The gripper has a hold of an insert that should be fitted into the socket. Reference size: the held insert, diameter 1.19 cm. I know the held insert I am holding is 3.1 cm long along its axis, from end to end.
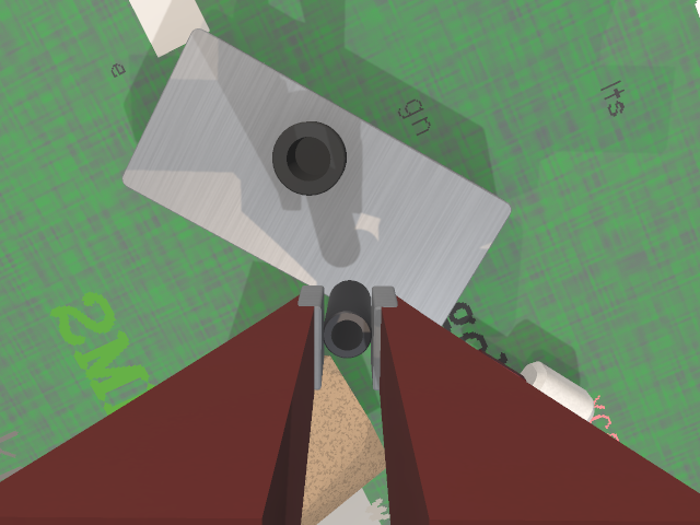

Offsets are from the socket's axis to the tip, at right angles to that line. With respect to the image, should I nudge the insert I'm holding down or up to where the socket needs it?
up
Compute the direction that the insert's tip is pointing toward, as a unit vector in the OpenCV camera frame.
[0.02, -0.21, 0.98]
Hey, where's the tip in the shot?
[349, 300]
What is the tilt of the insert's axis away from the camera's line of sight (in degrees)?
16°
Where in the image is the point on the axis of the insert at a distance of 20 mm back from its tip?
[348, 321]
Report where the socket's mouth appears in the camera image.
[308, 159]
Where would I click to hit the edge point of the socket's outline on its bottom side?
[308, 181]
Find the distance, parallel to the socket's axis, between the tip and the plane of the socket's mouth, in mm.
Unclear from nearly end-on: roughly 0 to 9 mm. A look from the side would settle it.
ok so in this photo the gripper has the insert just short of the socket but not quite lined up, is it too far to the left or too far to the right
too far to the right
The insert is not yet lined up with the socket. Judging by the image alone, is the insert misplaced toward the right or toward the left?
Toward the right
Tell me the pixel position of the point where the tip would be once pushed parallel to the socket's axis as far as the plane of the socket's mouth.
[350, 296]
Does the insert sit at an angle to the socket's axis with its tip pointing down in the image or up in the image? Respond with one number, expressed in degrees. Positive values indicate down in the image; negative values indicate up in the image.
-1
